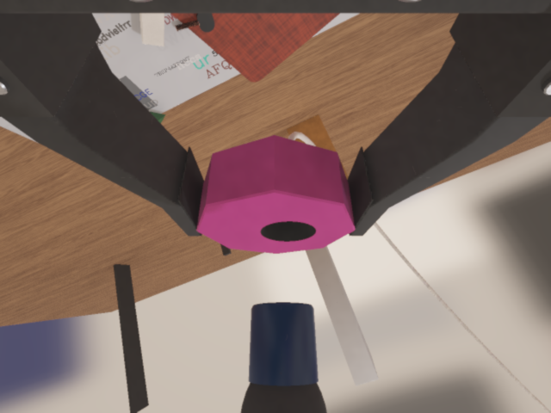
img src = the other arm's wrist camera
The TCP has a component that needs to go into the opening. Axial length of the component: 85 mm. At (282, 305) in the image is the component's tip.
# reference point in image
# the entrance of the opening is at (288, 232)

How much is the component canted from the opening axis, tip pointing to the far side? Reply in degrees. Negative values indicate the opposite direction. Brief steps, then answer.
If it were straight, the component would be seen about 84° from end-on
It's seen about 84° from end-on
Its tail end leans 84 - 84 = 0°
Final answer: 0
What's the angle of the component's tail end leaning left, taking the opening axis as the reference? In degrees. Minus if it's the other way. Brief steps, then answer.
Tip at (282, 305)
20 mm back along its center line: (283, 371)
If it were straight, that would be at (283, 371)
The difference has a component of 0.0 px left
At about 3.08 px/mm, that's 0.0 / 3.08 = 0.0 mm
Its tail end leans asin(0.0 / 20) = 0° that way
Final answer: 0
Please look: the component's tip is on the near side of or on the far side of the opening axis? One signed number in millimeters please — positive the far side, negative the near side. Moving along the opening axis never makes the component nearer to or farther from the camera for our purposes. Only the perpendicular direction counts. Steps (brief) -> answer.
Tip at (282, 305), opening at (288, 232)
Gap along the axis ≈ 29.0 mm
Pushed straight in, it lands at (281, 230)
Its miss has a component of 1.9 px to the near side
Scale that way ≈ 0.89 px/mm
Offset = 1.9 / 0.89 = 2.1 mm
Final answer: -2.1
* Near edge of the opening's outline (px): (288, 221)
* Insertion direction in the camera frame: [0.00, -0.89, 0.45]
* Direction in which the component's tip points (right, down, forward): [0.00, -0.89, 0.45]
